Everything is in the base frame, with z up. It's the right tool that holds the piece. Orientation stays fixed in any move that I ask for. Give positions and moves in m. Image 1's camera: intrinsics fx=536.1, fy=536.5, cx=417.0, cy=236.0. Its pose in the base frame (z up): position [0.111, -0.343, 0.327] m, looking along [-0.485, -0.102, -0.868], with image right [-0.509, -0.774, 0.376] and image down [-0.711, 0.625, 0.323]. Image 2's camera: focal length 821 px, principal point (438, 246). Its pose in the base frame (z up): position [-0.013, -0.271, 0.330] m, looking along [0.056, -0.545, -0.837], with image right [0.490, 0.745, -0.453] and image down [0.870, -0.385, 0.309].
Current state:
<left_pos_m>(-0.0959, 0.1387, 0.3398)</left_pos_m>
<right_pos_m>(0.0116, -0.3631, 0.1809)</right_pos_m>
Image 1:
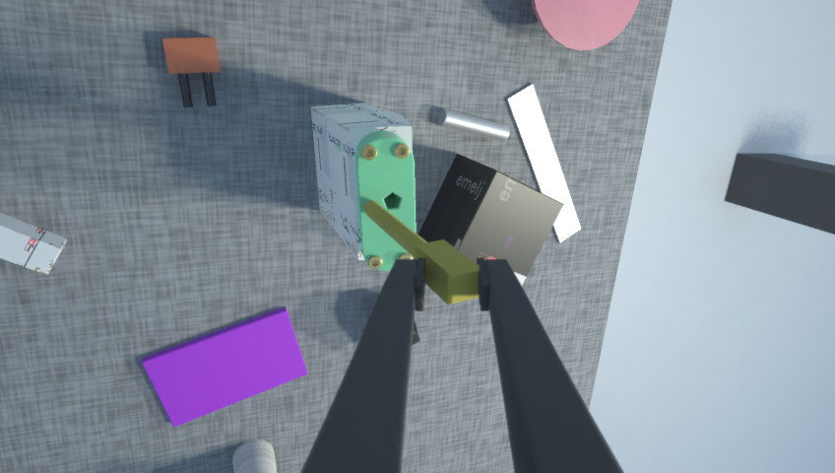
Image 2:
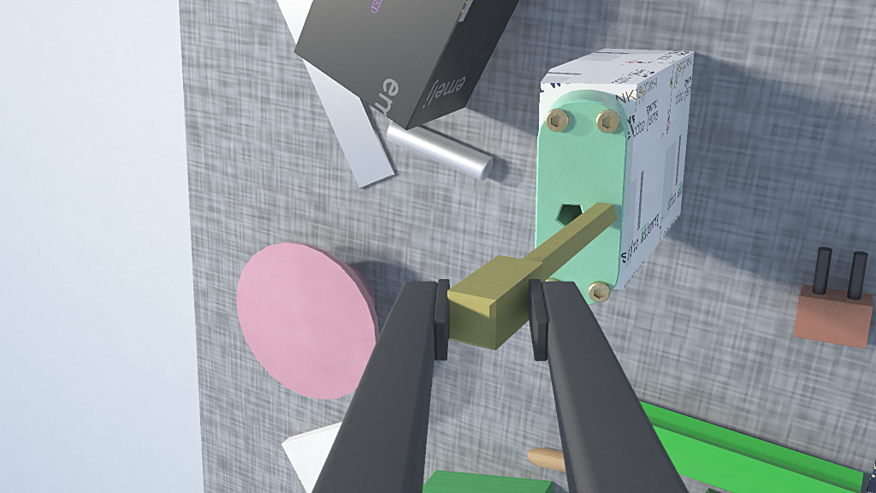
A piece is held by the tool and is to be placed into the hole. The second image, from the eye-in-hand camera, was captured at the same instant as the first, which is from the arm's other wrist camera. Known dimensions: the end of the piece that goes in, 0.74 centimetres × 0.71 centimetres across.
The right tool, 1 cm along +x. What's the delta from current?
(0.0100, 0.0000, 0.0000)
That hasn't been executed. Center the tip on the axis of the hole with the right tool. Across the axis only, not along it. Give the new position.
(0.0081, -0.3720, 0.1832)
